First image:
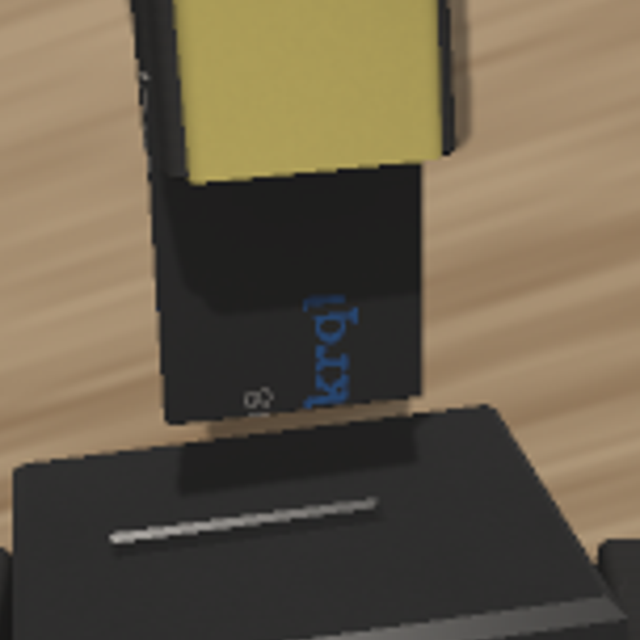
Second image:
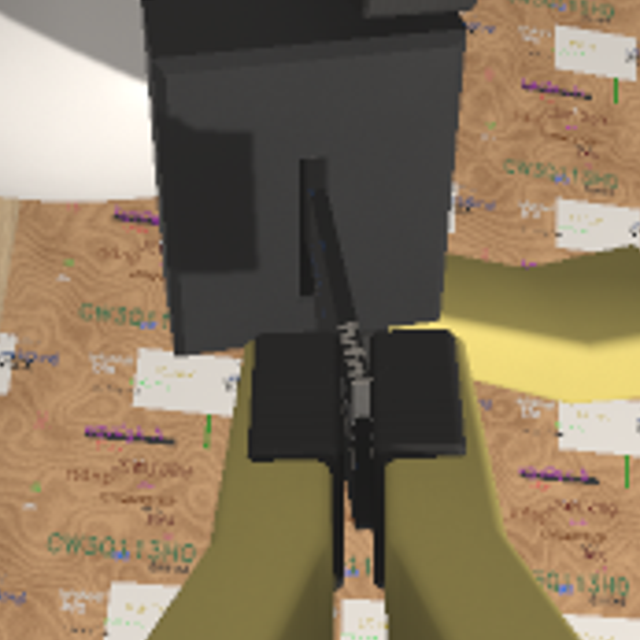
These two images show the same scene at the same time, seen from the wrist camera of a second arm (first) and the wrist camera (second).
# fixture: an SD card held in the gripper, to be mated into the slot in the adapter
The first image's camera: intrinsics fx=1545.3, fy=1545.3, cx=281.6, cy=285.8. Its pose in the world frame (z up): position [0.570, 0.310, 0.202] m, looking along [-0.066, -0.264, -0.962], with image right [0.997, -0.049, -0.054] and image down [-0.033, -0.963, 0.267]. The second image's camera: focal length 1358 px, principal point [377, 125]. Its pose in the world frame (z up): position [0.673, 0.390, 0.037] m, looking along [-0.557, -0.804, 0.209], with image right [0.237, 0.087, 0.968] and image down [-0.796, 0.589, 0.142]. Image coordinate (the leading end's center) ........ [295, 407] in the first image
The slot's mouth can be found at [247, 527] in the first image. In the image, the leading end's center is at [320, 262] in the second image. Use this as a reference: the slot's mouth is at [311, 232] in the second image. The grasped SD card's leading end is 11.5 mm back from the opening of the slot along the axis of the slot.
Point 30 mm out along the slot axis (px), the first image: [224, 229]
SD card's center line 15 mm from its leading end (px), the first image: [289, 253]
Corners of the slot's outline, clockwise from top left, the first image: [114, 537], [373, 502], [379, 518], [116, 554]
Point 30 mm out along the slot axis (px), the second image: [357, 401]
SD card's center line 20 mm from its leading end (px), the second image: [345, 378]
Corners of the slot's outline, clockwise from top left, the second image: [300, 162], [322, 160], [320, 297], [300, 299]
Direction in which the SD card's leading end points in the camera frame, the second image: [-0.17, -0.58, 0.79]
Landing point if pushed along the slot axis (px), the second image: [304, 203]
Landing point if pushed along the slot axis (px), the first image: [301, 515]
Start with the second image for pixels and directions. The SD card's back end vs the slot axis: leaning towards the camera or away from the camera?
Towards
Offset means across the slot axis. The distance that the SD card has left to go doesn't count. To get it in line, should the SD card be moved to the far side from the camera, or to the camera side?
To the far side from the camera, 5 mm.
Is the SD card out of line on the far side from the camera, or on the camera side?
On the camera side, 5 mm.
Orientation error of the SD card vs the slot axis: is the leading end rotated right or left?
Right
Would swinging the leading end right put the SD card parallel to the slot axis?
No
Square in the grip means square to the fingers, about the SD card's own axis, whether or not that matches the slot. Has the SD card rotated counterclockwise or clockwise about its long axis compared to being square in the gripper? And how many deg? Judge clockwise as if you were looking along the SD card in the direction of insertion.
0°
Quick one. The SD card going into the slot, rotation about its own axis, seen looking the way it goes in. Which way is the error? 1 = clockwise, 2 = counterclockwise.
2
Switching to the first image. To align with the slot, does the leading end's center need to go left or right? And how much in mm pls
5 mm left
